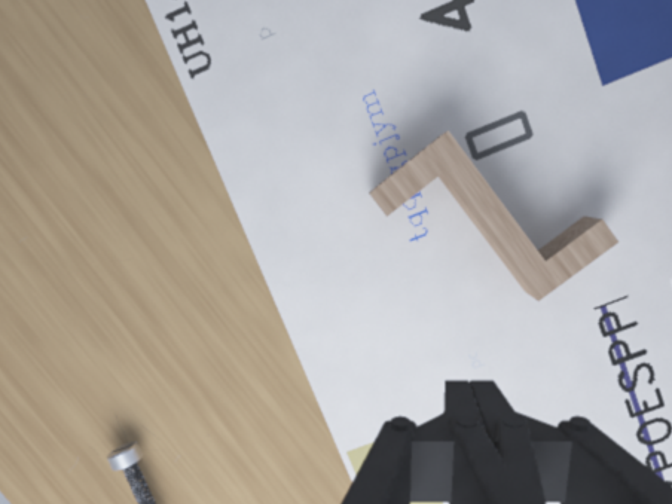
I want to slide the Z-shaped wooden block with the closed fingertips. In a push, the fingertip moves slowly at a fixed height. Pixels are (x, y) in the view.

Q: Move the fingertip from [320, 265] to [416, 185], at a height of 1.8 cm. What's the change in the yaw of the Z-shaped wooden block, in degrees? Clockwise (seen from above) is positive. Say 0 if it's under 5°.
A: 18
